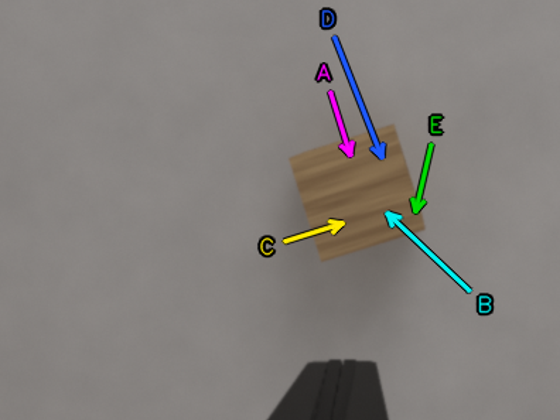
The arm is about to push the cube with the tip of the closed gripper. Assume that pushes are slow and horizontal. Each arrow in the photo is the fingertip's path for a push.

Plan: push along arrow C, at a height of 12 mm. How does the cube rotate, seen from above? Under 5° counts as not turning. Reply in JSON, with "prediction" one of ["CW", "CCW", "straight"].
{"prediction": "CCW"}
